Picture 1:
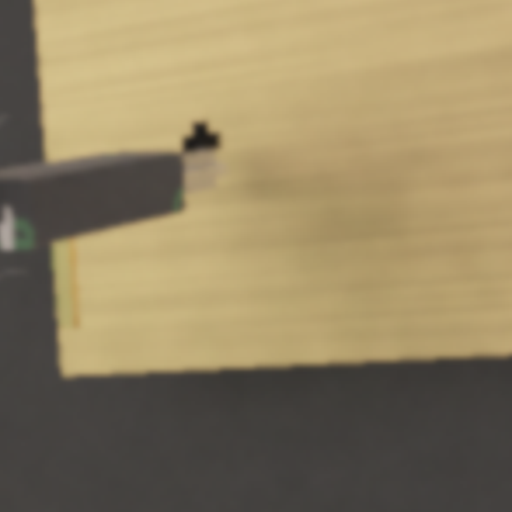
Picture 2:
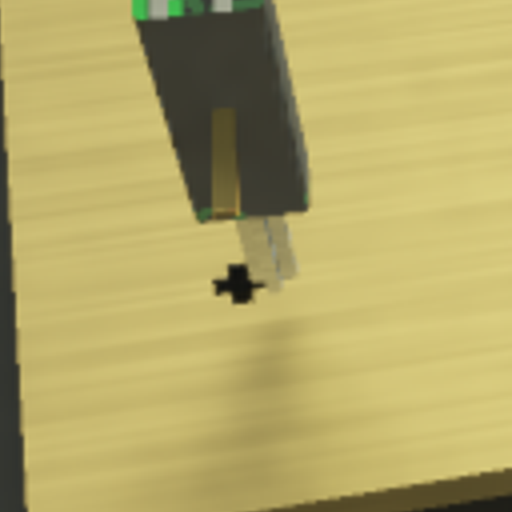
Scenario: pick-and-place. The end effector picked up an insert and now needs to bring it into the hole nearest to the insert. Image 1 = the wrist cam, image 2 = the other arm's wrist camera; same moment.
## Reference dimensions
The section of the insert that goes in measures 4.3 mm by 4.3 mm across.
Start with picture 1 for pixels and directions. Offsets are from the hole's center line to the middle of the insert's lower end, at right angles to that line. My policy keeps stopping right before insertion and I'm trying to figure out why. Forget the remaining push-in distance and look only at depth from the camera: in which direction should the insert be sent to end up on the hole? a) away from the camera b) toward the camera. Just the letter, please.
a
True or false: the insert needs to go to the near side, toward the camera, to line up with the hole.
False
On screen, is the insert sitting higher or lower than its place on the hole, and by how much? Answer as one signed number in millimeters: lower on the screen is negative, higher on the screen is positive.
-2.9 mm
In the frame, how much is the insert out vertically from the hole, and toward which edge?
2.9 mm, toward the bottom edge
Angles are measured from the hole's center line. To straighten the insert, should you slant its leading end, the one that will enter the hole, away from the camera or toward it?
away
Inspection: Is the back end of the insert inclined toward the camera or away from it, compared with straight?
The back end is inclined 3° away from the camera.
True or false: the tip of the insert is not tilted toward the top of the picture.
False
